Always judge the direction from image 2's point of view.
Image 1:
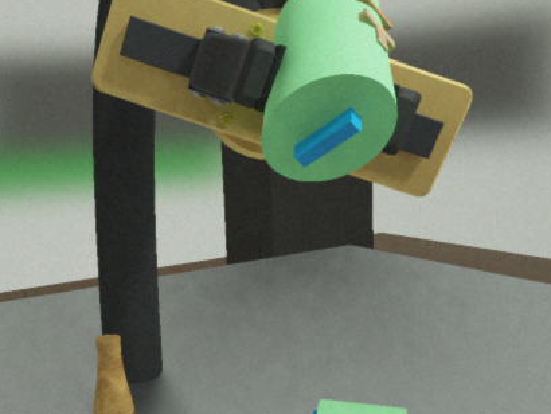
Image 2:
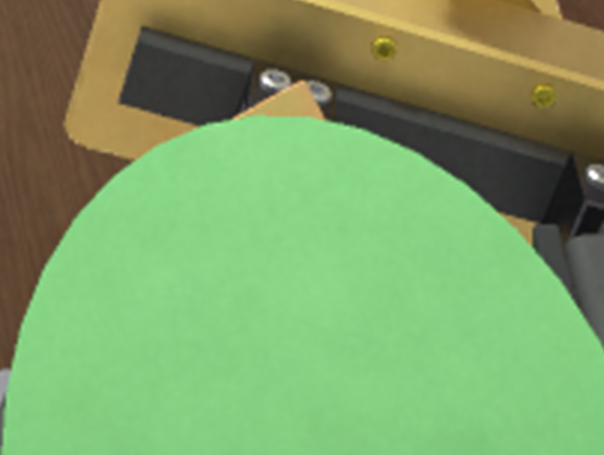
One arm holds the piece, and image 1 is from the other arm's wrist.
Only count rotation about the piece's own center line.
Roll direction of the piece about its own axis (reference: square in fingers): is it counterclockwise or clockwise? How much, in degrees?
Counterclockwise, 27.7°
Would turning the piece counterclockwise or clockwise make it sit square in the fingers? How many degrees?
Clockwise, 27.7°
